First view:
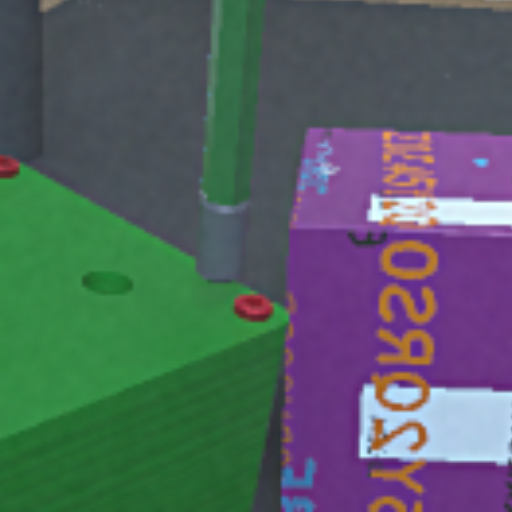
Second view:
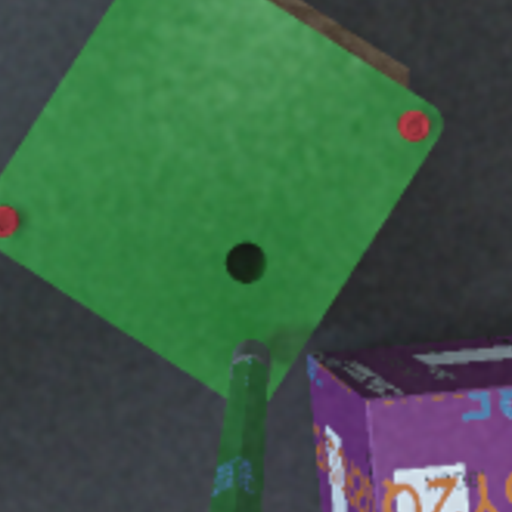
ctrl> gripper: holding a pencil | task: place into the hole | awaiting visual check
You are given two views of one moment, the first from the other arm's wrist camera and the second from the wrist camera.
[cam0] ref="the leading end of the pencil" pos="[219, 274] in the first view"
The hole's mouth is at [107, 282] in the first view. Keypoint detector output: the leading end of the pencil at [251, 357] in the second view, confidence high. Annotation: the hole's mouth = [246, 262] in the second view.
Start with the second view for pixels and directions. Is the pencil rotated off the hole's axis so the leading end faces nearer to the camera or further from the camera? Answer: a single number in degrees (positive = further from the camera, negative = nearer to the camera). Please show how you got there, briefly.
If it were straight, the pencil would be seen about 18° from end-on
It's seen about 14° from end-on
Its back end leans 18 - 14 = 4° nearer to the camera, so its leading end points further from the camera
Answer: 4
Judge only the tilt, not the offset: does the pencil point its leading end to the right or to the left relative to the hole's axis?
right
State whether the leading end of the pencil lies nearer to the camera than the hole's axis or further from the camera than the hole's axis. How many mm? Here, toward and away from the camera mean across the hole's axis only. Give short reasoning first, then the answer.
The second view: leading end at [251, 357], hole at [246, 262]
The first view: leading end at [219, 274], hole at [107, 282]
Let g be the gap along the axis, d the offset away from the second view's camera, and s the offset to the right in the second view
s ≈ -2.3 mm
In the second view it looks 17.7 mm out along the axis: 0.24 g + 0.97 d + 0.02 s = 17.7
In the first view it looks 3.5 mm out along the axis: 0.89 g + 0.46 s = 3.5
Solving: g = 5.1 mm, d = 17.0 mm
Answer: further, 17.0 mm
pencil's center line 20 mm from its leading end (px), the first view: [227, 160]
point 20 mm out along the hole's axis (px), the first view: [122, 168]
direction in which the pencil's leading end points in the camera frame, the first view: [-0.06, 0.86, 0.51]
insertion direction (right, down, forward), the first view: [-0.14, 0.88, 0.45]
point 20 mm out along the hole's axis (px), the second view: [251, 289]
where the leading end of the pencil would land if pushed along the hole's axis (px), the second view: [250, 349]
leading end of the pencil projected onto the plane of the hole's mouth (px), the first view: [214, 303]
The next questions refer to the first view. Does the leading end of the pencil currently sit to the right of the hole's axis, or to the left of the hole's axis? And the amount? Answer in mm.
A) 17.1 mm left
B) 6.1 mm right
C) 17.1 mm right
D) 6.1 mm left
C
